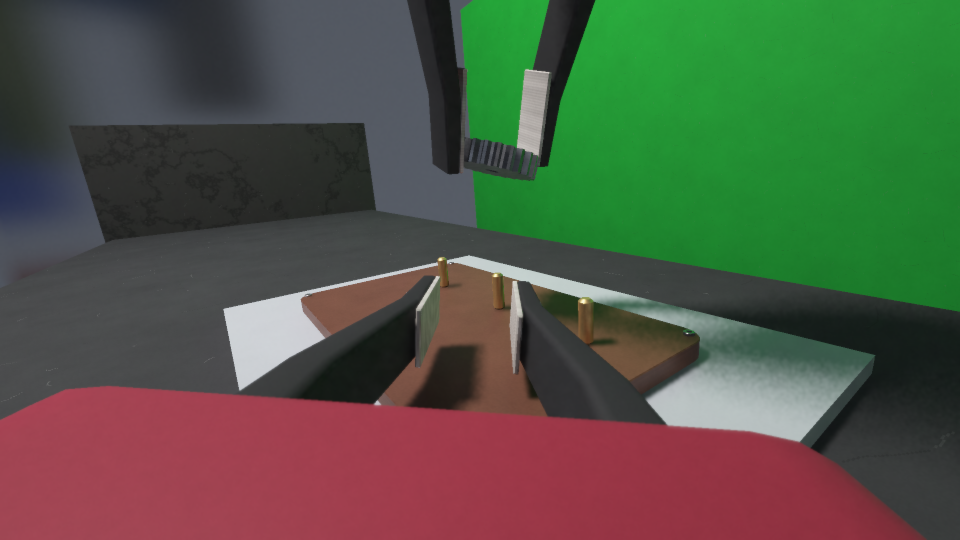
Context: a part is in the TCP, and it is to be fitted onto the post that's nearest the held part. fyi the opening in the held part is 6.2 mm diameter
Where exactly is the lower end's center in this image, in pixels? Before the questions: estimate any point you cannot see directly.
[491, 170]
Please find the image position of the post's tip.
[497, 273]
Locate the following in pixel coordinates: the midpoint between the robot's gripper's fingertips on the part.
[491, 164]
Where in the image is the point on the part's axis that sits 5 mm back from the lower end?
[494, 159]
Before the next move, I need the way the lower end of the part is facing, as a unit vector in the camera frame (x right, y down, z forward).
[-0.21, 0.97, 0.14]
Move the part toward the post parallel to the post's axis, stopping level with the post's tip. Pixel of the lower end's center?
[498, 273]
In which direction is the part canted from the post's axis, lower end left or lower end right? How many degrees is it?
16.0 deg left
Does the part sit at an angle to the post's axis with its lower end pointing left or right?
Left
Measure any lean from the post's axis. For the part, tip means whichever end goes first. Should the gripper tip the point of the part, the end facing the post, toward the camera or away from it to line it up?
Away from it
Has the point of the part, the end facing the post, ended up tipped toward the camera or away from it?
Toward the camera
